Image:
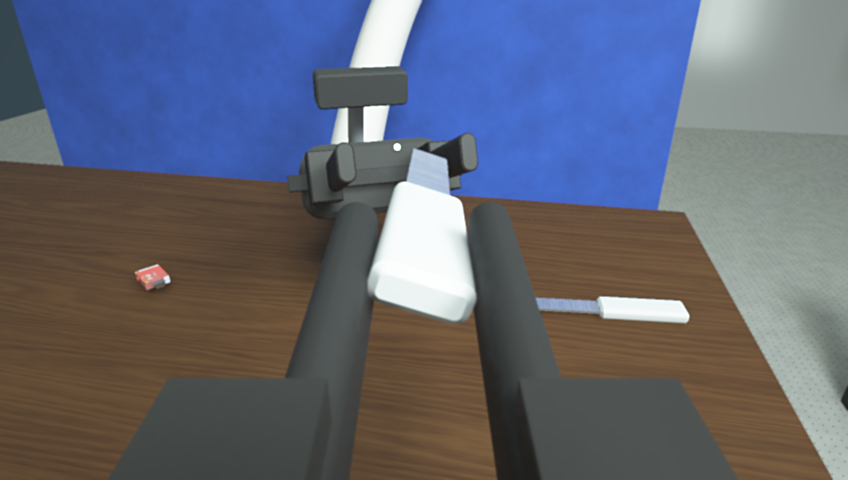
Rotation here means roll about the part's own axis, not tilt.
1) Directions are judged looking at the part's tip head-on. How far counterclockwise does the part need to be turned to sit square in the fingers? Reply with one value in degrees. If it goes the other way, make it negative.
-18

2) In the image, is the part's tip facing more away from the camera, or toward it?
Away

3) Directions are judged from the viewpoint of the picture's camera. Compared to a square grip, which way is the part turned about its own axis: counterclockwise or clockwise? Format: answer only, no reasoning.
Clockwise
